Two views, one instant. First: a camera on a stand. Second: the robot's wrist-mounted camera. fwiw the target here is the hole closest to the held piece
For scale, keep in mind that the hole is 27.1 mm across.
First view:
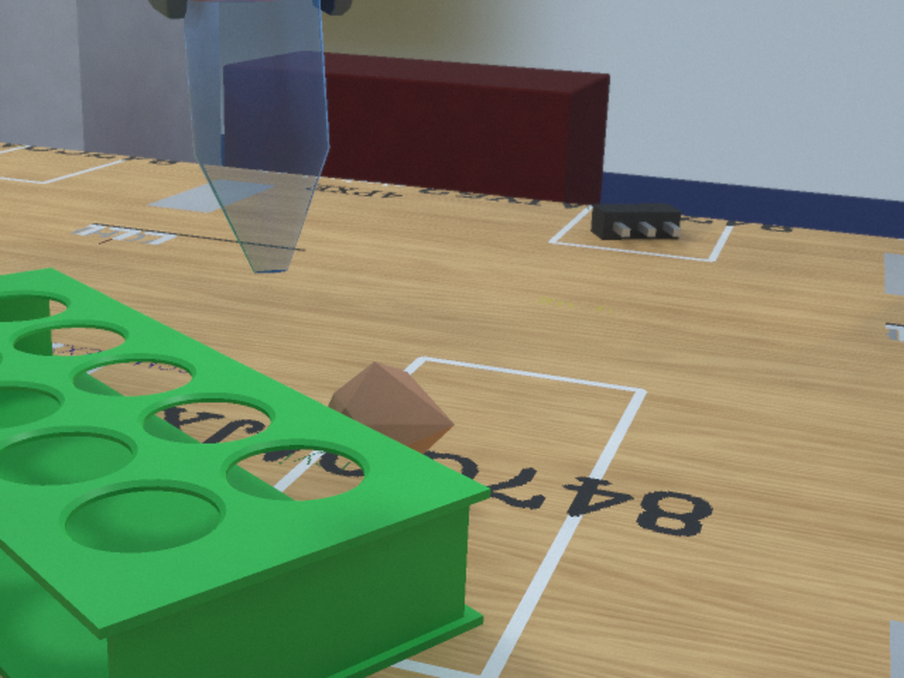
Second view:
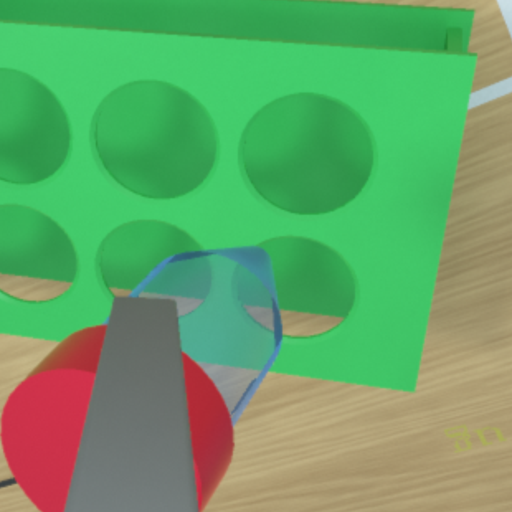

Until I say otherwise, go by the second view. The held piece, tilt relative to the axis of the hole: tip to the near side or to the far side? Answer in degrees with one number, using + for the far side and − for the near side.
1

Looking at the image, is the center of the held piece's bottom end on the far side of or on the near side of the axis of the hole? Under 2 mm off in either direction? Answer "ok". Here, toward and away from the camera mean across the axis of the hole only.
Far side

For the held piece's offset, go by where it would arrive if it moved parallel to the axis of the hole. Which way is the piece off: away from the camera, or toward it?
away

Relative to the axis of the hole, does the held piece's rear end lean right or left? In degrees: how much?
11° left

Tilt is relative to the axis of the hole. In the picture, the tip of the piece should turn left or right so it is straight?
left

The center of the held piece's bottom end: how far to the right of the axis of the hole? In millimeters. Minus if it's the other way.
-4.0

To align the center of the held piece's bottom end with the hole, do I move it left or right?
Right
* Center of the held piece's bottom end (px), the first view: (270, 271)
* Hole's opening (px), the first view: (295, 468)
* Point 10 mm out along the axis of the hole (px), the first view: (295, 420)
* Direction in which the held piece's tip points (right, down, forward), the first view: [0.05, 0.99, 0.15]
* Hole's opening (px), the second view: (306, 159)
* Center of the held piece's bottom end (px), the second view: (255, 261)
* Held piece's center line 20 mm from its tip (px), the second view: (214, 313)
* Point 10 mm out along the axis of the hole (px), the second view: (300, 180)
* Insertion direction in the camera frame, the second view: [0.25, -0.55, 0.79]
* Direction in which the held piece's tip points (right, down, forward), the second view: [0.43, -0.48, 0.77]
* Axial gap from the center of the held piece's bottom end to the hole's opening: 39.3 mm
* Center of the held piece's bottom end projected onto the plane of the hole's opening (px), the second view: (284, 168)
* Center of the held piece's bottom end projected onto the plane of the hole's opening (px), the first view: (271, 463)
